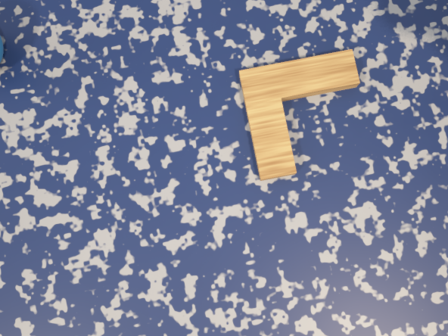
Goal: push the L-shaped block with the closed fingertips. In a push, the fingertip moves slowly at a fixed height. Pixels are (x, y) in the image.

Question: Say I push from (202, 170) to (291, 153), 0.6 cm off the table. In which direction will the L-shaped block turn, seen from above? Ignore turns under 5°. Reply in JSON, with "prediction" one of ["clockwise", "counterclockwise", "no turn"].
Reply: {"prediction": "counterclockwise"}
